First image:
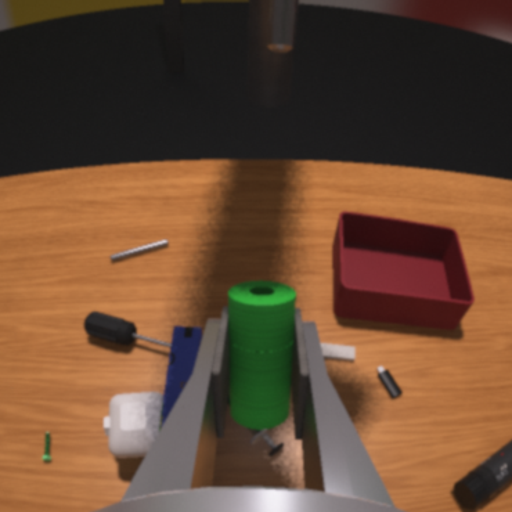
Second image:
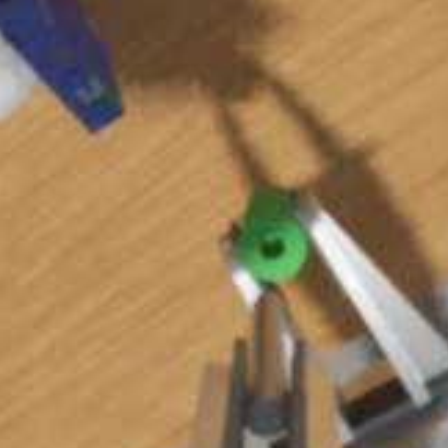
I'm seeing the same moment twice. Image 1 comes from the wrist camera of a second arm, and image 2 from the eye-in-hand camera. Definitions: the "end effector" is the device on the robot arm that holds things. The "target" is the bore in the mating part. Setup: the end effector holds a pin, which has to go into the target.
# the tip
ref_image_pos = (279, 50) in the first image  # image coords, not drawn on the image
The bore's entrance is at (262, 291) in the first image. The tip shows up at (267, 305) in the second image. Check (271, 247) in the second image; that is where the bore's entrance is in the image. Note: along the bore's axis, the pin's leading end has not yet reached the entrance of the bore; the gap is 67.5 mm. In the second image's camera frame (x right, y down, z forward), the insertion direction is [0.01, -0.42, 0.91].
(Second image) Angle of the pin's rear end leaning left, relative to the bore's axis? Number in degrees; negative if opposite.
-1
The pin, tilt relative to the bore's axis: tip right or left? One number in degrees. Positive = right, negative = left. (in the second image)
-1
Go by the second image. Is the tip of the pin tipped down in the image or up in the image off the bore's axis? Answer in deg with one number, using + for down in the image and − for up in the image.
2
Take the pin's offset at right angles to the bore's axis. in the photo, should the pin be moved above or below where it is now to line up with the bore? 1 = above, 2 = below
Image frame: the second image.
2
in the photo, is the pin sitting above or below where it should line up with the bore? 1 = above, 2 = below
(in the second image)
1
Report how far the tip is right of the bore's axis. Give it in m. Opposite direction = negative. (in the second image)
0.0003
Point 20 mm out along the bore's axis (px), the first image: (263, 221)
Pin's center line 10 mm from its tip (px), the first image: (282, 16)
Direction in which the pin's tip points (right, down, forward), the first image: [-0.06, 0.91, 0.41]
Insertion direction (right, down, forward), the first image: [-0.02, 0.90, 0.43]
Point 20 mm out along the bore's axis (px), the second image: (270, 267)
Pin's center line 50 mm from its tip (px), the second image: (266, 400)
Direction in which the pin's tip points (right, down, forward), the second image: [-0.01, -0.39, 0.92]
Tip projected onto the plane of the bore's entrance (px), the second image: (272, 228)
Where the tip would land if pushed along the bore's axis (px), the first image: (273, 285)
